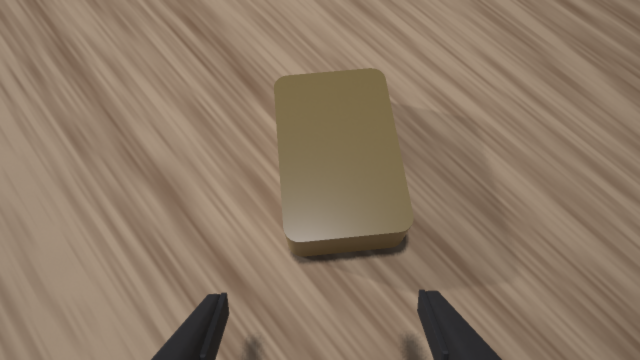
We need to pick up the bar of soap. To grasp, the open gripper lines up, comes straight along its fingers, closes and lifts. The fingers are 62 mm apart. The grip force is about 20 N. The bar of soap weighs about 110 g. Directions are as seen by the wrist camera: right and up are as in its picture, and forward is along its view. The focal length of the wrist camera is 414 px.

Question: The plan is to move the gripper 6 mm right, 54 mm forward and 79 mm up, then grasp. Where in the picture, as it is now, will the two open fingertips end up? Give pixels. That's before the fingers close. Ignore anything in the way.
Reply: (268, 94) and (403, 92)

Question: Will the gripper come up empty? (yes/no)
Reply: yes

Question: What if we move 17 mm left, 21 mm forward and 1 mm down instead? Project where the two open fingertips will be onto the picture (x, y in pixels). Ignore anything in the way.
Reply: (195, 289) and (359, 286)

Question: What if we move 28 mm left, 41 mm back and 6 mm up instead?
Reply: (68, 330) and (338, 326)

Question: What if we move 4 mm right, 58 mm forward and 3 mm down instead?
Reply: (265, 273) and (397, 271)

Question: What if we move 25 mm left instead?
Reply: (151, 302) and (340, 299)
